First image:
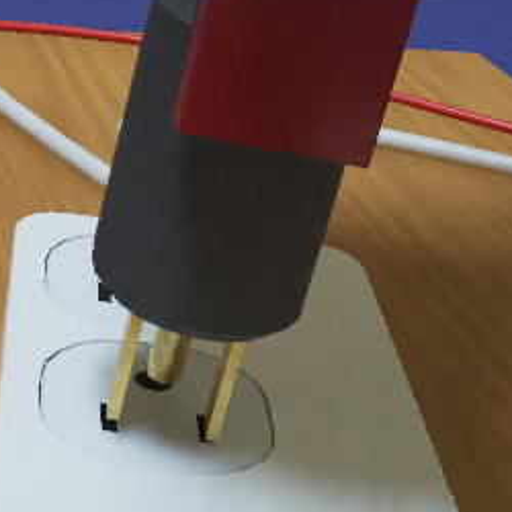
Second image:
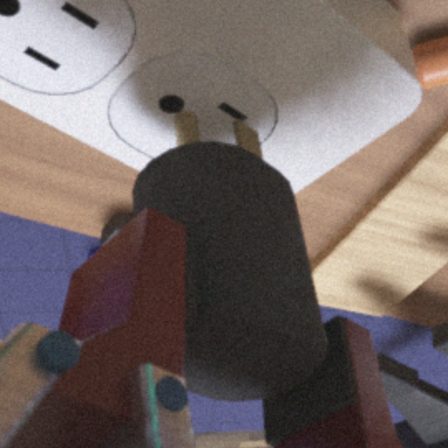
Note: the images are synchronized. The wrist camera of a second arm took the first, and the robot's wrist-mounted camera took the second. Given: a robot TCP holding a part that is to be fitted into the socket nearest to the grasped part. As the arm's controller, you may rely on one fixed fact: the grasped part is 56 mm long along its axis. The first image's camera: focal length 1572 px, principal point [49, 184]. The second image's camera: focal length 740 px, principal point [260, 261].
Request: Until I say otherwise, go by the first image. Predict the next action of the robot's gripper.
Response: Swing the part's tail end 4.6 deg to the left, pivoting on its tip. Twist it 3.4 deg anticlockwise, as seen from its tail end. Move the part 0.7 mm to the left and 3.0 mm further from the camera. Then slide it straight in.
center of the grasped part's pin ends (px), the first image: [161, 399]
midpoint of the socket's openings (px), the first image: [155, 402]
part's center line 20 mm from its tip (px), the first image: [198, 263]
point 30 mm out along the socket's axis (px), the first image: [191, 196]
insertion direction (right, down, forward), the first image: [-0.12, 0.92, 0.38]
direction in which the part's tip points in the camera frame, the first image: [-0.20, 0.90, 0.38]
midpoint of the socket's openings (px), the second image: [193, 117]
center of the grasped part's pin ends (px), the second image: [206, 132]
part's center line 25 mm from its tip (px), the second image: [218, 222]
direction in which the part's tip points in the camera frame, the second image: [-0.13, -0.79, 0.60]
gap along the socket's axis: 2.4 mm
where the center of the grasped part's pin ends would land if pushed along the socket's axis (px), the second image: [206, 123]
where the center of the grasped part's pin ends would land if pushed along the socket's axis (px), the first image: [159, 415]
